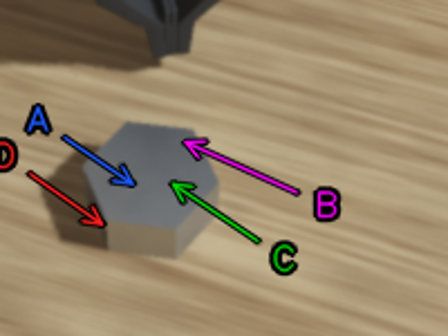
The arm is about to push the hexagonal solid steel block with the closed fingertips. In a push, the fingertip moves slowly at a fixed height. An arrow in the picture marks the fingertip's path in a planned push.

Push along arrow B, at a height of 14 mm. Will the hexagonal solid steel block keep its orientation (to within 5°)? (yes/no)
no
